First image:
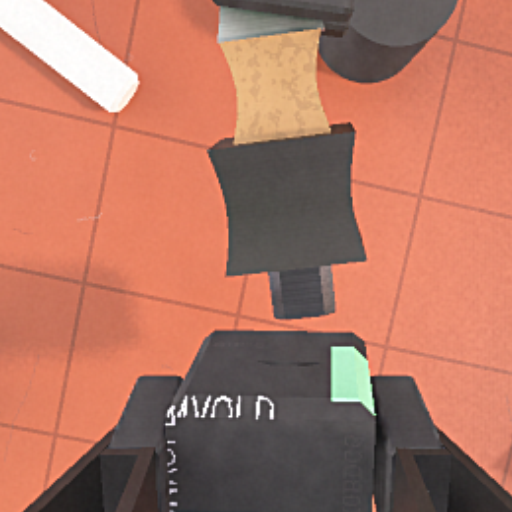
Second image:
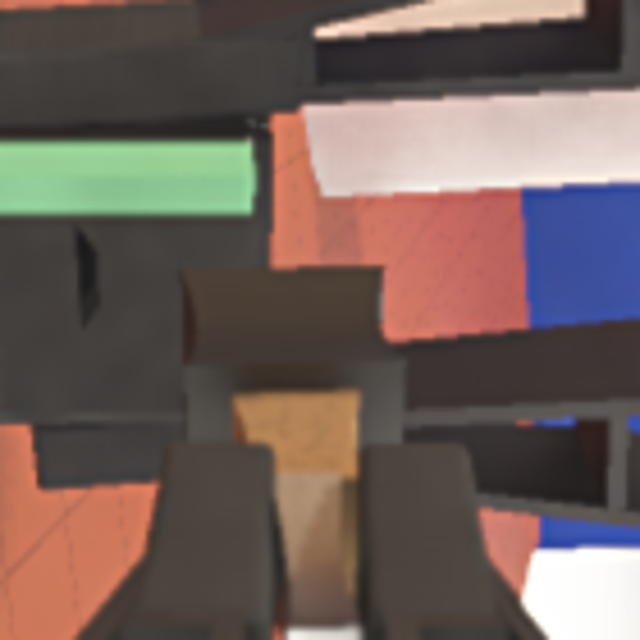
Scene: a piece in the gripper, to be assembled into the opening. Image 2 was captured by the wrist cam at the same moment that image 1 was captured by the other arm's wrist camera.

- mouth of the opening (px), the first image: (289, 363)
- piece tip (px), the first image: (305, 317)
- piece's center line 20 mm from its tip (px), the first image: (284, 145)
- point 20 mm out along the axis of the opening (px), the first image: (290, 221)
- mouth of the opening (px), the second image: (88, 279)
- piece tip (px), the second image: (276, 303)
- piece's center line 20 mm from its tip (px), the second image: (294, 445)
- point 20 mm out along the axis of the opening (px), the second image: (75, 381)
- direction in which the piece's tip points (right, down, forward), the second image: [-0.08, -0.58, 0.81]
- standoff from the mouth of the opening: 11.0 mm
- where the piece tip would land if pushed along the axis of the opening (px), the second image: (272, 252)
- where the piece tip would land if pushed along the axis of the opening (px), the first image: (303, 402)
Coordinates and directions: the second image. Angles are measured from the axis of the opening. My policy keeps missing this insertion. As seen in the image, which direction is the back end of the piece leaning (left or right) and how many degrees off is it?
Right, 2 degrees
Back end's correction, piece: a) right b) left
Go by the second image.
b
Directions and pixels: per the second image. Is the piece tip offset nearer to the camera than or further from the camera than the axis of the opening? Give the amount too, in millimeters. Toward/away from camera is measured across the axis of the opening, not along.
nearer, 3.0 mm
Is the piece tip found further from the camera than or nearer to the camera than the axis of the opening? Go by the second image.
nearer
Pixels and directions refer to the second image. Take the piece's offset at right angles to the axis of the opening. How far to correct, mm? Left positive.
15.7 mm
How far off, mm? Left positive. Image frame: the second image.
-15.7 mm
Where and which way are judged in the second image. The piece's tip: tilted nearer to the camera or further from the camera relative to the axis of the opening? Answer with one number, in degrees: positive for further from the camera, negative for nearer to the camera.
-7
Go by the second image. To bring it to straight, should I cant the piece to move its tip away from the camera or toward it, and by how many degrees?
Tip away from the camera, 7°
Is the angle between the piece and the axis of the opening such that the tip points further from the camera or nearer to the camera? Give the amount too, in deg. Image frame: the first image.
further, 1°
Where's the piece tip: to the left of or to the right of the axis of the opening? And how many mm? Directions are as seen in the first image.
right, 1.9 mm
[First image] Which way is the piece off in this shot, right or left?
It's off to the right.
